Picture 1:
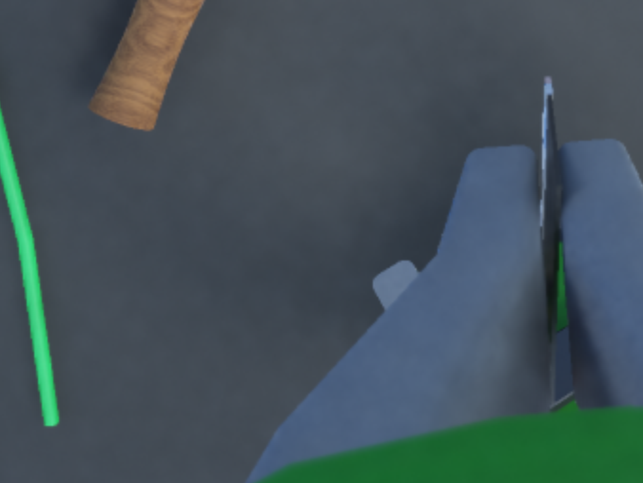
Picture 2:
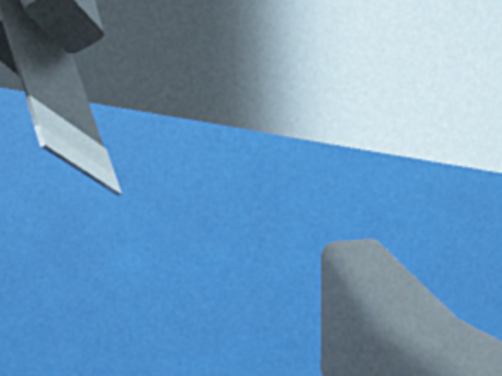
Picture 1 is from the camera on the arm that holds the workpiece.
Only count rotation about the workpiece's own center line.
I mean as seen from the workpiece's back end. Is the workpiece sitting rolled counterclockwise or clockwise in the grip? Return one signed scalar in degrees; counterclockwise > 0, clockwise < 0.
-5
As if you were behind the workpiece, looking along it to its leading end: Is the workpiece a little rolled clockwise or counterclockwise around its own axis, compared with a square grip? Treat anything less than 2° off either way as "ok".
clockwise
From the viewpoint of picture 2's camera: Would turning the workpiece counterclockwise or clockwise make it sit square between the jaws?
clockwise
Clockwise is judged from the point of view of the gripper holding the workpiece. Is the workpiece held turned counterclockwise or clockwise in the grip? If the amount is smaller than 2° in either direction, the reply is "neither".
clockwise
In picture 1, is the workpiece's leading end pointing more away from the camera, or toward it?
away
